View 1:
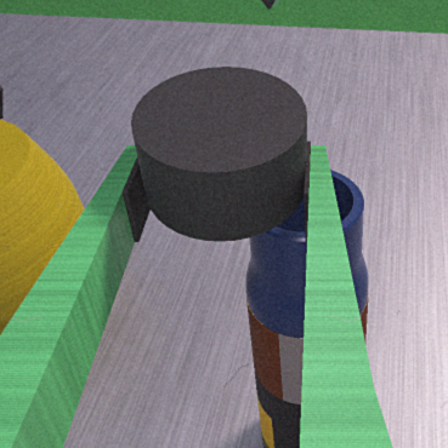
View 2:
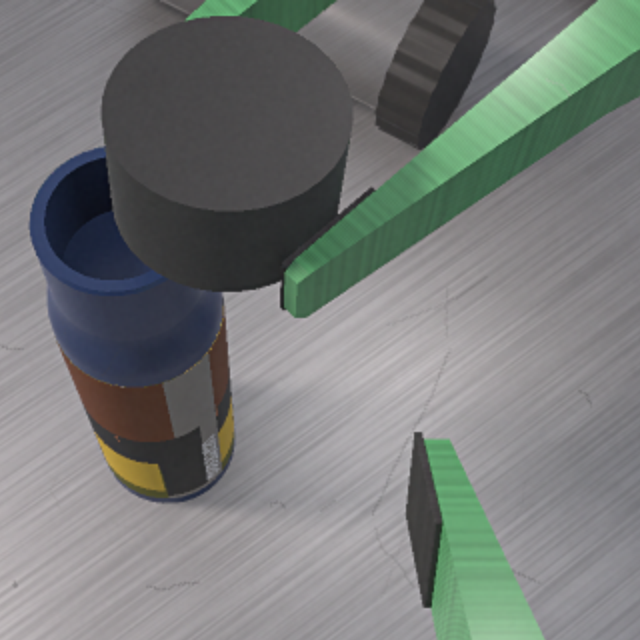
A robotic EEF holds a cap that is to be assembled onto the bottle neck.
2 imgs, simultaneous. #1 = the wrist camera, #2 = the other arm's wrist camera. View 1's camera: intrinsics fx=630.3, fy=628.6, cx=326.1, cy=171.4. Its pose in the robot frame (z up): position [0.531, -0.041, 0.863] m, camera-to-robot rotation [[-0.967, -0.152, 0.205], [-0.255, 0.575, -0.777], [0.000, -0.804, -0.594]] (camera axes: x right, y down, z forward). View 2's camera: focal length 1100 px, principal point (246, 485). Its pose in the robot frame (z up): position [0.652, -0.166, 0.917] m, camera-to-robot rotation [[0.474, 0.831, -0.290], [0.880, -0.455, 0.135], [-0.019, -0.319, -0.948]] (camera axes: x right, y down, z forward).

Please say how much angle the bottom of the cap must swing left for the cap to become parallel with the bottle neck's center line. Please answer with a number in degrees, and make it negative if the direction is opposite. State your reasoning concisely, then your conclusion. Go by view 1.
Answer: Bottom at (227, 183)
10 mm back along its center line: (223, 144)
If it were straight, that would be at (222, 140)
The difference has a component of 1.4 px right
At about 5.46 px/mm, that's 1.4 / 5.46 = 0.3 mm
Its top leans asin(0.3 / 10) = 2° that way, so its bottom points left
=> -2
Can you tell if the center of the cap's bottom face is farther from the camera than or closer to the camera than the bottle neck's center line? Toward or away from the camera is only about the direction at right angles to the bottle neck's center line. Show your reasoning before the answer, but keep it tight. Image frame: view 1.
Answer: View 1: bottom at (227, 183), bottle neck at (305, 199)
View 2: bottom at (225, 198), bottle neck at (115, 216)
Let g be the gap along the axis, d the offset away from view 1's camera, and s the offset to the right in view 1
s ≈ -15.7 mm
In view 1 it looks 3.6 mm out along the axis: 0.78 g + 0.63 d + 0.05 s = 3.6
In view 2 it looks -0.8 mm out along the axis: 0.55 g - 0.49 d + 0.68 s = -0.8
Solving: g = 11.5 mm, d = -7.3 mm
=> closer
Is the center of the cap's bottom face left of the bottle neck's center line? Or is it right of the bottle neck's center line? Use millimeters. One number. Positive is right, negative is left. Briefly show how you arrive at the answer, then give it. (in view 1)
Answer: Bottom at (227, 183), bottle neck at (305, 199)
Gap along the axis ≈ 11.4 mm
Pushed straight on, it lands at (232, 227)
Its miss has a component of 74.5 px left
Scale that way ≈ 4.75 px/mm
Offset = 74.5 / 4.75 = 15.7 mm
=> -15.7
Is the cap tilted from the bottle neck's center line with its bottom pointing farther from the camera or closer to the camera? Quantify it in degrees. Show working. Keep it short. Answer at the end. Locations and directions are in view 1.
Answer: If it were straight, the cap would be seen about 53° from end-on
It's seen about 47° from end-on
Its top leans 53 - 47 = 6° closer to the camera, so its bottom points farther from the camera
=> 6 degrees farther
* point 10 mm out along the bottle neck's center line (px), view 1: (304, 162)
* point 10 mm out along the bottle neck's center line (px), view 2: (106, 177)
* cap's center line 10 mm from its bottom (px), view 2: (226, 147)
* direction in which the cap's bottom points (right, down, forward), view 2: [-0.03, 0.41, 0.91]
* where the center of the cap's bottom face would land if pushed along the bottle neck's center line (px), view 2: (228, 242)
